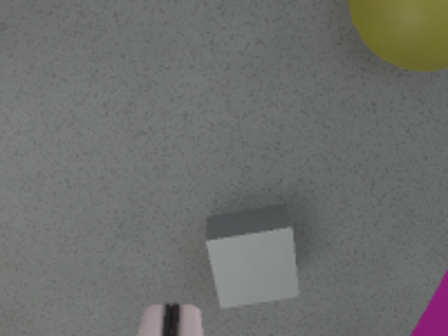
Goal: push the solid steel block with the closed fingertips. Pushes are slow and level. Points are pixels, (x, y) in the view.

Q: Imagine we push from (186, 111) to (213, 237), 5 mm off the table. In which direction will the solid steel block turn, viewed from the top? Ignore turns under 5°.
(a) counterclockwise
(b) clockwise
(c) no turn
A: a

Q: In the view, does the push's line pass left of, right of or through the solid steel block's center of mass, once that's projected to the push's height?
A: Left of it

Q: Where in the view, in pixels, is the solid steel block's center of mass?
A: (252, 257)

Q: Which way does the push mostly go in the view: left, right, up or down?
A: down
